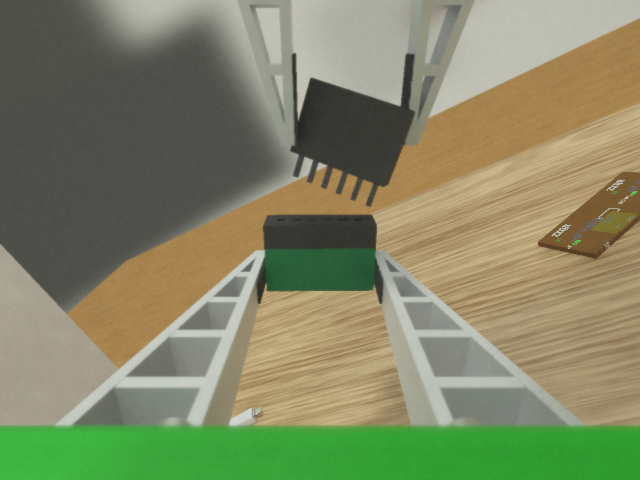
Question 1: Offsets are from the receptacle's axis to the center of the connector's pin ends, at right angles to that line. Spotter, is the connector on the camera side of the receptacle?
Yes

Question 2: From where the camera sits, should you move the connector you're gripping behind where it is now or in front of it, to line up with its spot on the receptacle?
Behind

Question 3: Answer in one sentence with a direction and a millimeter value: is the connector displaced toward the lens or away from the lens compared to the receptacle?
It is displaced 4 mm toward the lens.

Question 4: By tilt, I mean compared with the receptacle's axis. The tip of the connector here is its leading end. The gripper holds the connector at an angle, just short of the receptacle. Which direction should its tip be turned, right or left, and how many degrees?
Right, 17 degrees

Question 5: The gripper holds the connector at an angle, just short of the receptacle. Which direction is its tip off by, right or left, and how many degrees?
Left, 17 degrees

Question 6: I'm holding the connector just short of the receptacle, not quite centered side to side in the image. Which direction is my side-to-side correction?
Leftward.

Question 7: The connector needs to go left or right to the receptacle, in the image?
Left
